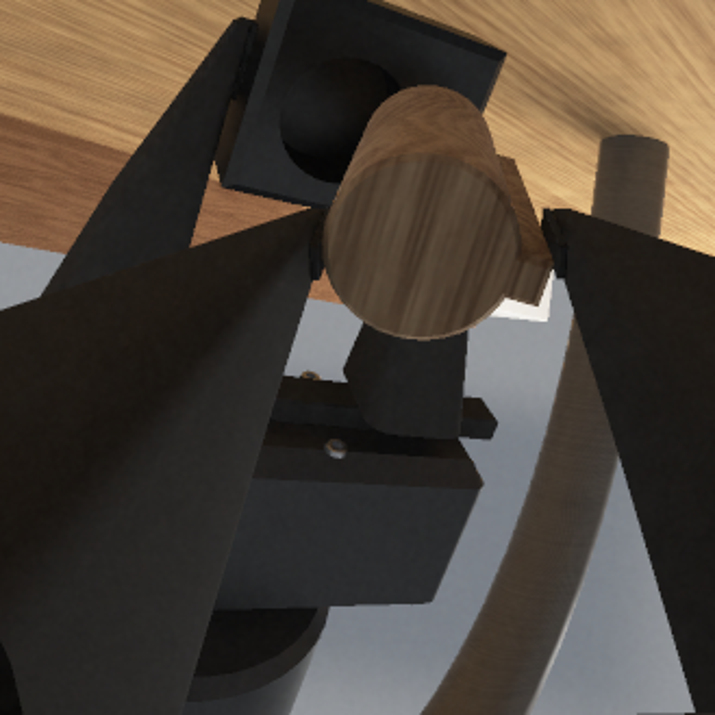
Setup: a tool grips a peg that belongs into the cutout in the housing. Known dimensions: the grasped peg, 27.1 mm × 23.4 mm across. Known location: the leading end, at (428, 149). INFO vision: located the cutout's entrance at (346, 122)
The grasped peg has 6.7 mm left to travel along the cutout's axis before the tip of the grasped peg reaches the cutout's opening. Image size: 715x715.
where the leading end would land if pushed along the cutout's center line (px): (416, 137)
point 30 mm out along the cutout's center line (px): (393, 183)
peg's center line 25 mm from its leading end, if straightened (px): (480, 202)
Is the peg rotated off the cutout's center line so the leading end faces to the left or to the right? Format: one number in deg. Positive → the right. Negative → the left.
+19.1
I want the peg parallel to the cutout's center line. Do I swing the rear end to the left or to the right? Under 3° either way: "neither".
right
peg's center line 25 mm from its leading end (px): (426, 187)
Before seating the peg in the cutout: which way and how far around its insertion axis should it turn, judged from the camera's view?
clockwise 4.1°
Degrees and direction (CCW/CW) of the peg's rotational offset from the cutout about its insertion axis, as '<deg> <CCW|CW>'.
4.1 CCW
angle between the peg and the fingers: 0.0°
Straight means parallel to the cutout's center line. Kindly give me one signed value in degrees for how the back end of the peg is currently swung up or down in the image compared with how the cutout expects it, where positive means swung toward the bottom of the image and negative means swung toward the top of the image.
-7.5°
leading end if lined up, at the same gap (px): (354, 134)
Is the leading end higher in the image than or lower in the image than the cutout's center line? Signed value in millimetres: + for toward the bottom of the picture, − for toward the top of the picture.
+4.6
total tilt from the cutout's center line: 20.6°
